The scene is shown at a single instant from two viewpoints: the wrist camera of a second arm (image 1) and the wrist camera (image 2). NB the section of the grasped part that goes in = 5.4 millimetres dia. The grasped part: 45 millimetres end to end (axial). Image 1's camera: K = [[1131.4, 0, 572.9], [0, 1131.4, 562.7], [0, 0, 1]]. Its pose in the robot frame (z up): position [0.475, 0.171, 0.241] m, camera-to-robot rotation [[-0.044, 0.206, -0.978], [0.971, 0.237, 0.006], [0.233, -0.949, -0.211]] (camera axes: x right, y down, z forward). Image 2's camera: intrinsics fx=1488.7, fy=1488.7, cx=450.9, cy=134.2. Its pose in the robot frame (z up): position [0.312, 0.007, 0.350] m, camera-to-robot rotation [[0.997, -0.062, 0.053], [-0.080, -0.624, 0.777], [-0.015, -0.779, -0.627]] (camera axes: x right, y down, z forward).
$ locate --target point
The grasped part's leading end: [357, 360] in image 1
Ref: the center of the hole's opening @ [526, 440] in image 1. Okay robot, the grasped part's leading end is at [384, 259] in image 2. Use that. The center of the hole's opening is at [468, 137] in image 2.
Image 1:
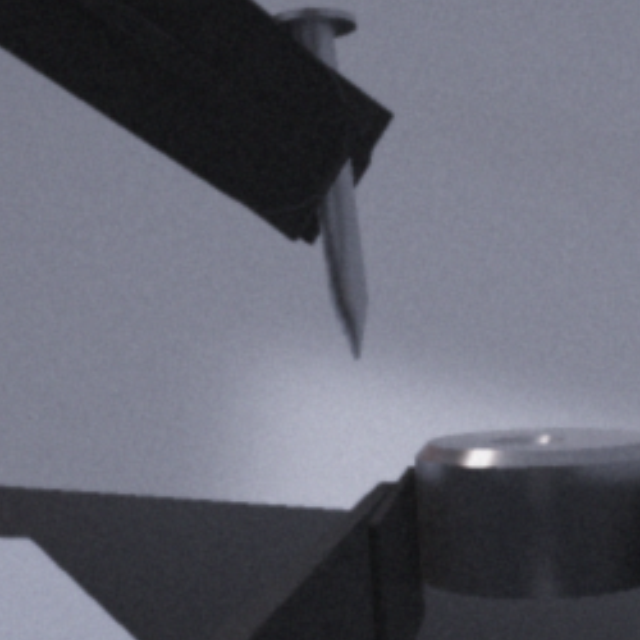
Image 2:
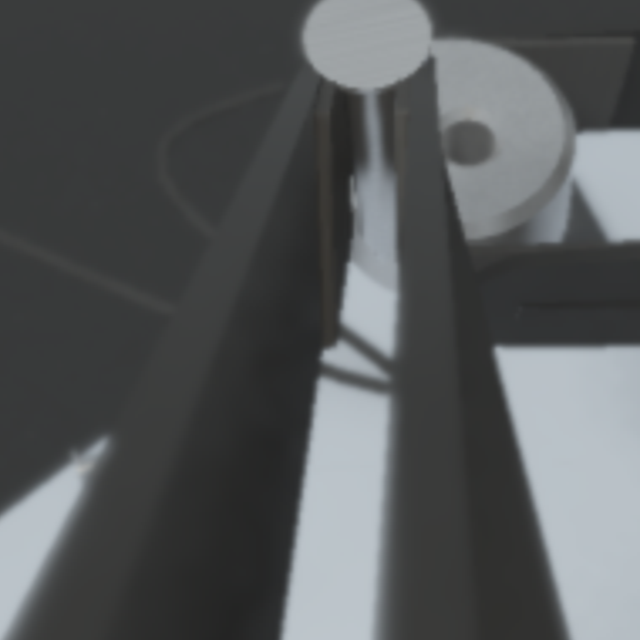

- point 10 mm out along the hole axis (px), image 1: [524, 363]
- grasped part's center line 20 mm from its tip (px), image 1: [337, 215]
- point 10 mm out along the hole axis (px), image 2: [469, 91]
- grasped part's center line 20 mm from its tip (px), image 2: [378, 174]
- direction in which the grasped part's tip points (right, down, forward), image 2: [0.00, 0.53, 0.85]
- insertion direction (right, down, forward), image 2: [-0.01, 0.59, 0.81]
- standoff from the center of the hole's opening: 11 mm
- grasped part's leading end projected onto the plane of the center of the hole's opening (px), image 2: [387, 304]
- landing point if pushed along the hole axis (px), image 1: [361, 434]

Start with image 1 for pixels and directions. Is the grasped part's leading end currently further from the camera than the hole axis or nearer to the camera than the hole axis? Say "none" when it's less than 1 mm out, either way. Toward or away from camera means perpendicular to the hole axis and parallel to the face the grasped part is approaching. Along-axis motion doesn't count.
further
